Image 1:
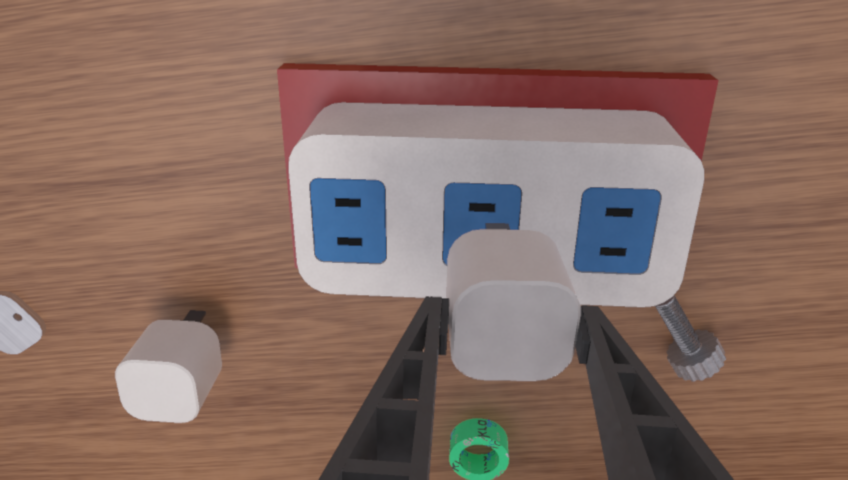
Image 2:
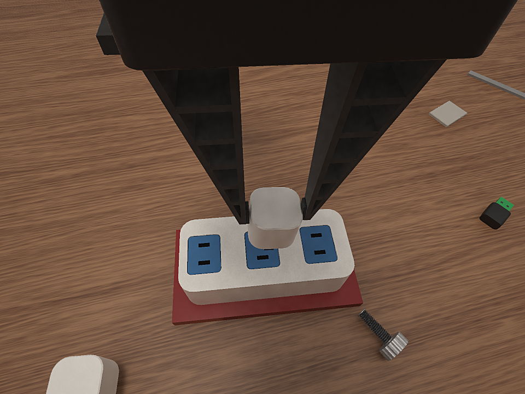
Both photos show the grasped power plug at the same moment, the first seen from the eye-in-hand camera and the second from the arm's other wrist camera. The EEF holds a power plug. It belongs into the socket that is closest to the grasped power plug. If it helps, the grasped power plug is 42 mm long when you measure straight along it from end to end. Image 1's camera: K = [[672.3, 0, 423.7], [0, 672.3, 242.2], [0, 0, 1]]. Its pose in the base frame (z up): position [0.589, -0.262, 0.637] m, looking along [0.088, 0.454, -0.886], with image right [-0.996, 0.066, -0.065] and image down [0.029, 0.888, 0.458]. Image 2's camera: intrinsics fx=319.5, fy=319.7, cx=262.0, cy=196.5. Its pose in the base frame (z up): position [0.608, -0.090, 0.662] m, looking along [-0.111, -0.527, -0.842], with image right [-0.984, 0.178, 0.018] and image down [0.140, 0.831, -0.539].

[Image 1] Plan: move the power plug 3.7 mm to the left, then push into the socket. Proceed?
No. Tilt the power plug's tail end 4.5 degrees to the left, pivoting on its tip. Then make that move, and slide it straight in.
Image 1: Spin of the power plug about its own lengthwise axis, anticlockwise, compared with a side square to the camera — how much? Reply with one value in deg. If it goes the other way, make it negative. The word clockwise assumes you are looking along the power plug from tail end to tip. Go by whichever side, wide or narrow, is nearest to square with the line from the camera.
-15.6
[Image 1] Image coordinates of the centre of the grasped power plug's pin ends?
[494, 245]
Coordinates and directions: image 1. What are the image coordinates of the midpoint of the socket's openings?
[481, 227]
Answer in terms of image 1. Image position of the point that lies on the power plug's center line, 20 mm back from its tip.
[503, 283]
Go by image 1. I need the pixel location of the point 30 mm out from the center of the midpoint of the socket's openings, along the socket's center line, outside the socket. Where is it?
[482, 279]
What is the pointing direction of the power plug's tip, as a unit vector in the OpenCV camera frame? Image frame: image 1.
[-0.01, -0.46, 0.89]
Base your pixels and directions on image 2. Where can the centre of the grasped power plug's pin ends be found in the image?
[267, 240]
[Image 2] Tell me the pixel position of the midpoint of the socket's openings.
[261, 248]
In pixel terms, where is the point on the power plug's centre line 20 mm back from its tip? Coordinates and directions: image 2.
[271, 225]
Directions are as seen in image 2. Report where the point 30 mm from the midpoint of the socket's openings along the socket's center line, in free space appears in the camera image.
[262, 228]
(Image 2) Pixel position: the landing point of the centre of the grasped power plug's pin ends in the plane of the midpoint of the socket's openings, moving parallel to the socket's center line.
[267, 247]
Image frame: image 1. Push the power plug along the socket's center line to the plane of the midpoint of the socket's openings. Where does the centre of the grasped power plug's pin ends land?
[493, 226]
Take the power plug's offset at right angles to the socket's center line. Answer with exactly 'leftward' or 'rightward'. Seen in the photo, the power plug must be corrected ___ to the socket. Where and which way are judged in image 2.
leftward
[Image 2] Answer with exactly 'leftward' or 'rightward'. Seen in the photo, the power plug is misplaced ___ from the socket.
rightward
